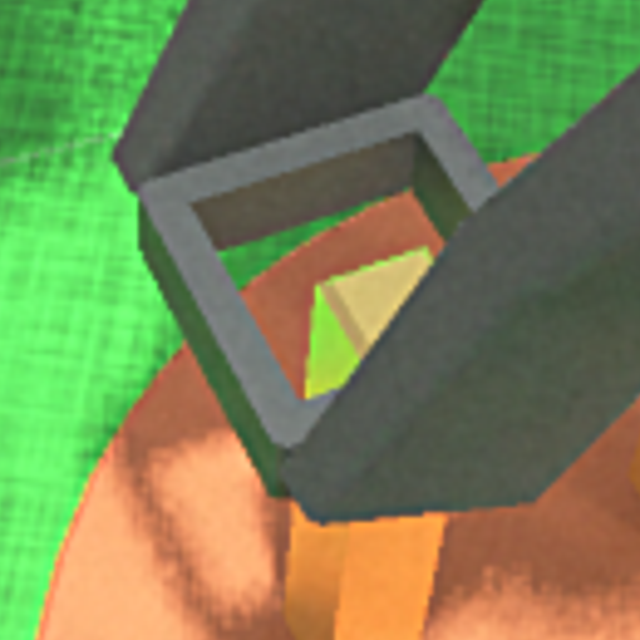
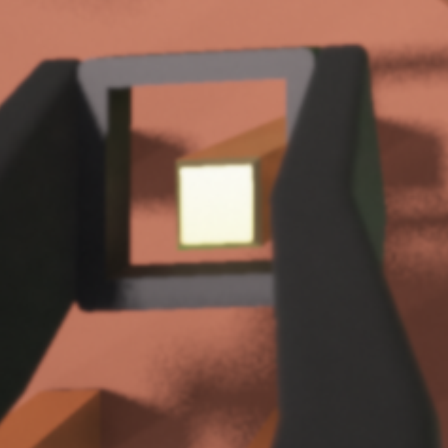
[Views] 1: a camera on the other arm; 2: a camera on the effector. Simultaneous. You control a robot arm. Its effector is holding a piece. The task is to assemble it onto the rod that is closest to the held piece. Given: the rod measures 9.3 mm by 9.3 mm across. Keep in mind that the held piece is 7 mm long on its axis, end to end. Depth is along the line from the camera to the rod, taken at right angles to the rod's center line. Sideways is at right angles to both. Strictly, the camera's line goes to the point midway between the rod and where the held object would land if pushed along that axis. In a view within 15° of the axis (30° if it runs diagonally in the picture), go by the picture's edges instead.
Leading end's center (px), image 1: (354, 316)
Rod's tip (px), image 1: (400, 303)
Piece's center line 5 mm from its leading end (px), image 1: (360, 274)
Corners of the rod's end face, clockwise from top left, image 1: (332, 282), (421, 251), (468, 325), (377, 357)
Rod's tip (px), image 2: (216, 204)
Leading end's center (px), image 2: (216, 168)
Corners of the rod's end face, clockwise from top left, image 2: (181, 169), (250, 166), (251, 240), (182, 243)
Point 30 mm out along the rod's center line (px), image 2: (106, 270)
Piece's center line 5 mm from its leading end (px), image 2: (202, 175)
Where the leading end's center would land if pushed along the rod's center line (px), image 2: (217, 168)
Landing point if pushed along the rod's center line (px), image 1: (354, 318)
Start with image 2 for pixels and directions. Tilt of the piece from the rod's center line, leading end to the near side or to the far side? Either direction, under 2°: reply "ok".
ok
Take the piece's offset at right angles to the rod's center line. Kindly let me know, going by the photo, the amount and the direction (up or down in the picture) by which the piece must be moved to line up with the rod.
Down, 3.3 mm
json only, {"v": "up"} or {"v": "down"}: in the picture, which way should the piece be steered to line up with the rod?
{"v": "down"}
